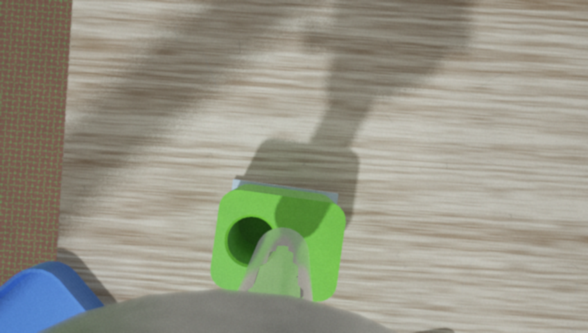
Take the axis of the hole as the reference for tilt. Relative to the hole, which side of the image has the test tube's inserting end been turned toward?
Right
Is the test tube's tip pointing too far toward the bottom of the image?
No
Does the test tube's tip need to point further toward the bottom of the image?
Yes
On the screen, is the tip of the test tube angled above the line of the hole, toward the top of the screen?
Yes
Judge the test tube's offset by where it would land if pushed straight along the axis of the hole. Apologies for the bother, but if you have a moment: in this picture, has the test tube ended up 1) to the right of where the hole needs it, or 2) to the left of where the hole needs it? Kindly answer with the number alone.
1
